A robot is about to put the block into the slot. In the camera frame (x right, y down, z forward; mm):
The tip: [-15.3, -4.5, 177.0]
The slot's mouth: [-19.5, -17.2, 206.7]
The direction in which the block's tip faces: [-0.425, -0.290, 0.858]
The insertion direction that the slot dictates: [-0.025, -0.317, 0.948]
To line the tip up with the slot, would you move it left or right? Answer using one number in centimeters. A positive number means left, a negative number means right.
0.3
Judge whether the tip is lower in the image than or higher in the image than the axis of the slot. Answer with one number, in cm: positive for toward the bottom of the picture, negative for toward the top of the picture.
0.3
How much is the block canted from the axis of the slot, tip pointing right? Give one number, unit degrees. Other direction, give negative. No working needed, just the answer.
-24
